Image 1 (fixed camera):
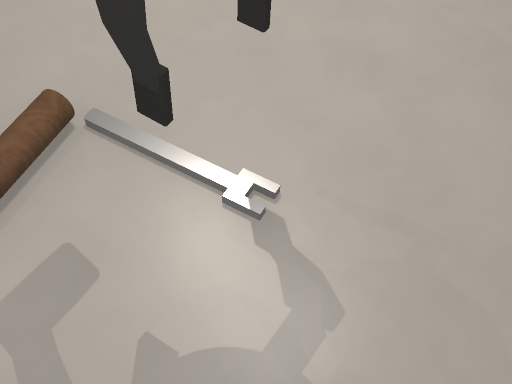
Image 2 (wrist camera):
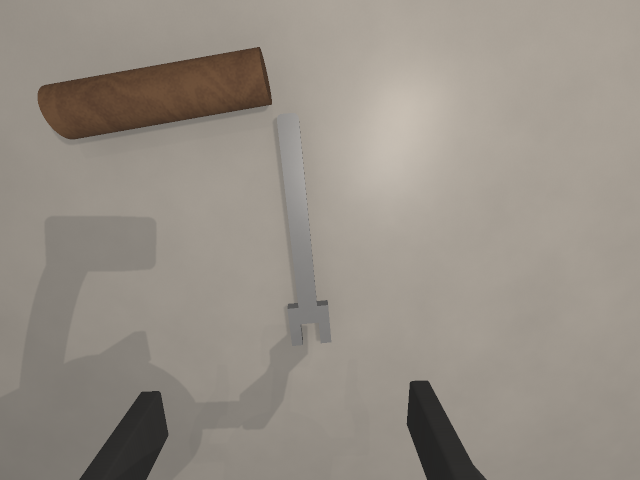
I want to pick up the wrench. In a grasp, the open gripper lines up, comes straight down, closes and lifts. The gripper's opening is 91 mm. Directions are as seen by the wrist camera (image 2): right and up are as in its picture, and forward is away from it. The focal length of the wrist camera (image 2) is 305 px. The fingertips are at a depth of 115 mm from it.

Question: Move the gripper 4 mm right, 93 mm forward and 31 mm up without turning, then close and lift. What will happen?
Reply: The fingers miss it, and close on air.
